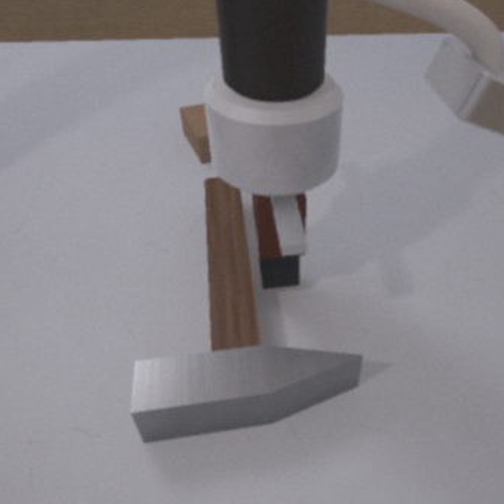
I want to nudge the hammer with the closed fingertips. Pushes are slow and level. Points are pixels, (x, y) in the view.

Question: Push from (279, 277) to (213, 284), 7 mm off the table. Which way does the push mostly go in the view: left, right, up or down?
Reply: left

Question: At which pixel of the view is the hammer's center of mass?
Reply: (231, 374)

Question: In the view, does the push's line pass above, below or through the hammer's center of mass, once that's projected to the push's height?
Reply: Above it

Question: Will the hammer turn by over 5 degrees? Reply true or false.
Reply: true
